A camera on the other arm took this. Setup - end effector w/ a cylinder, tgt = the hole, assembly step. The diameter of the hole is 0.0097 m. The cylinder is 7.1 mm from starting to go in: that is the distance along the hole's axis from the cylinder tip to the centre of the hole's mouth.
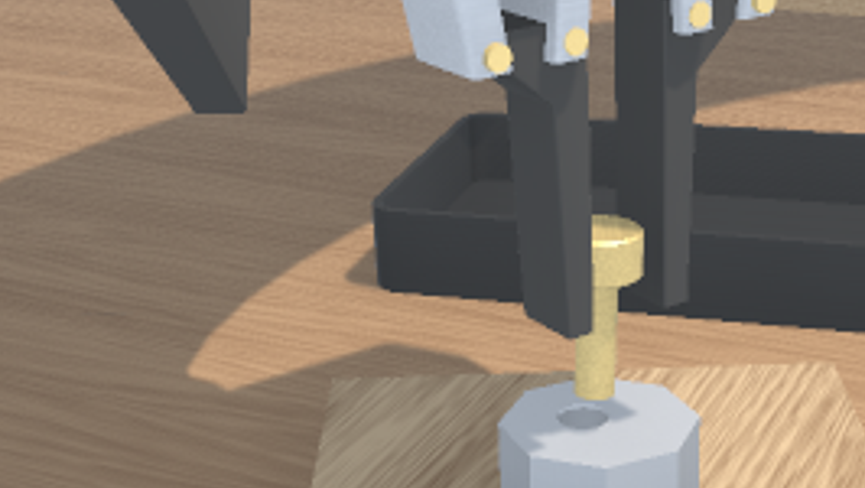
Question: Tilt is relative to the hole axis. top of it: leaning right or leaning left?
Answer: right
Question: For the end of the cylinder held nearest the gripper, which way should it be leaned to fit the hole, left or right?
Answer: left
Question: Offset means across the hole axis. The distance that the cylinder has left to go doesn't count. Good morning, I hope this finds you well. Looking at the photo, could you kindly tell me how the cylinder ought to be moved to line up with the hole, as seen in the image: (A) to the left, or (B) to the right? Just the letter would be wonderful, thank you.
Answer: A
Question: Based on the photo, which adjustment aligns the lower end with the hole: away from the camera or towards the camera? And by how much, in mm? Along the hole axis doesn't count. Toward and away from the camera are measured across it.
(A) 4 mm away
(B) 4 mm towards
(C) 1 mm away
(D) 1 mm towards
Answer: A
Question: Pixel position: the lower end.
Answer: x=594, y=392
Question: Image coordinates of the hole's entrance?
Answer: x=583, y=416
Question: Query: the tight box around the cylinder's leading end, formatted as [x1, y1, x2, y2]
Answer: [574, 383, 614, 400]
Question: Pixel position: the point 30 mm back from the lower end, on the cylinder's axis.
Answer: x=599, y=242
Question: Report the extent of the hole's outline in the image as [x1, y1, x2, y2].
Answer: [558, 405, 607, 428]
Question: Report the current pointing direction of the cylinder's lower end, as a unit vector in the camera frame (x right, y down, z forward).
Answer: [-0.02, 0.90, 0.43]
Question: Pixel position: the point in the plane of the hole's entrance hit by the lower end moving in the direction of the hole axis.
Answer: x=594, y=425
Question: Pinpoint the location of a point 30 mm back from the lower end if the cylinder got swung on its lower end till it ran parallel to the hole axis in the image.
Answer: x=593, y=244
